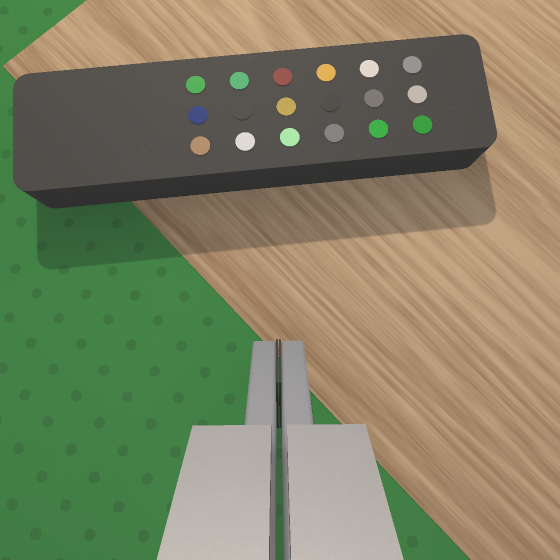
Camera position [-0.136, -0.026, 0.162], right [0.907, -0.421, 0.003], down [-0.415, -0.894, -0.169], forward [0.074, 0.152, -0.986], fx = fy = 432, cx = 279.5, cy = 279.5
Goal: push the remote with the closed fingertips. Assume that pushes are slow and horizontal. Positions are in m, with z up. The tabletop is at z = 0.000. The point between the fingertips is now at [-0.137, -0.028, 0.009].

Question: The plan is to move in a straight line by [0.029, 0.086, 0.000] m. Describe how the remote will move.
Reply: It slides along with almost no turn.

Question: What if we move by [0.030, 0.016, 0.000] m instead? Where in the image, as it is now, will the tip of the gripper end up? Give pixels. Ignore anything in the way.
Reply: [336, 282]

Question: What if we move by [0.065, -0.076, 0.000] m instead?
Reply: [552, 489]

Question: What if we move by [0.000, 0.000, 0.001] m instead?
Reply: [278, 360]
